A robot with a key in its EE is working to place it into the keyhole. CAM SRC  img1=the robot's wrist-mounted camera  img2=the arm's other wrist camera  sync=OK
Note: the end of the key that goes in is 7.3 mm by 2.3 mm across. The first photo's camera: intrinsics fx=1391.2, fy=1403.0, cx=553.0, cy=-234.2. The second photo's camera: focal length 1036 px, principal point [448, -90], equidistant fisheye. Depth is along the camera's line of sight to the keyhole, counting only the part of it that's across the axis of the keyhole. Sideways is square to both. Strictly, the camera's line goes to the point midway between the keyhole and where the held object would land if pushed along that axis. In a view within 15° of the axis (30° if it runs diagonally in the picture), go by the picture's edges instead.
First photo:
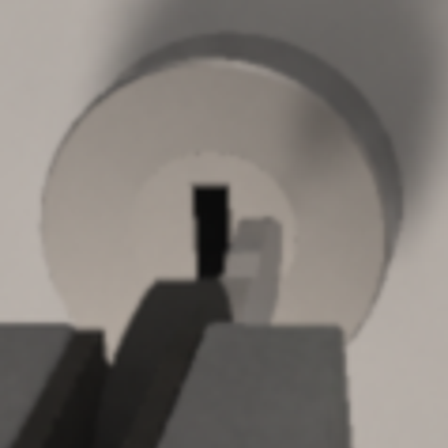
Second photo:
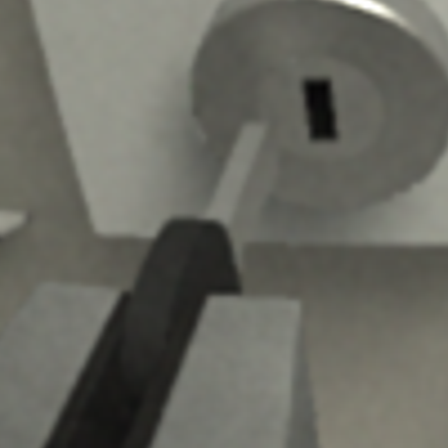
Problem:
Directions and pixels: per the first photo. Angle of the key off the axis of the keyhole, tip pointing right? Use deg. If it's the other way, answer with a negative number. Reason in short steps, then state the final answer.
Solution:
Tip at [266, 238]
10 mm back along its center line: [240, 304]
If it were straight, that would be at [231, 304]
The difference has a component of 7.6 px right
At about 14.49 px/mm, that's 7.6 / 14.49 = 0.5 mm
Its back end leans asin(0.5 / 10) = 3° that way, so its tip points left
Final answer: -3
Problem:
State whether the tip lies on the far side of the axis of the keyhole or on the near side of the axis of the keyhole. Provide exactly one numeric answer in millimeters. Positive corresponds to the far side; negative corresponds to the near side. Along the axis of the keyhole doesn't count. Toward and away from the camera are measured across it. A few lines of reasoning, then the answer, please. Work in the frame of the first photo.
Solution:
The first photo: tip at [266, 238], keyhole at [212, 233]
The second photo: tip at [268, 134], keyhole at [320, 110]
Let g be the gap along the axis, d the offset away from the first photo's camera, and s the offset to the right in the first photo
s ≈ 3.8 mm
In the first photo it looks -1.7 mm out along the axis: 0.49 g + 0.87 d - 0.03 s = -1.7
In the second photo it looks 3.6 mm out along the axis: 0.6 g - 0.77 d - 0.21 s = 3.6
Solving: g = 2.9 mm, d = -3.5 mm
Final answer: -3.5
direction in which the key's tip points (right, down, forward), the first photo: [-0.02, -0.12, 0.99]
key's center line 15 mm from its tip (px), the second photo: [230, 232]
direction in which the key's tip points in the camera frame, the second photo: [0.09, -0.42, 0.90]
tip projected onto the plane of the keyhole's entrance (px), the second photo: [273, 117]
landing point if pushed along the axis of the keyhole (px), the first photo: [276, 221]
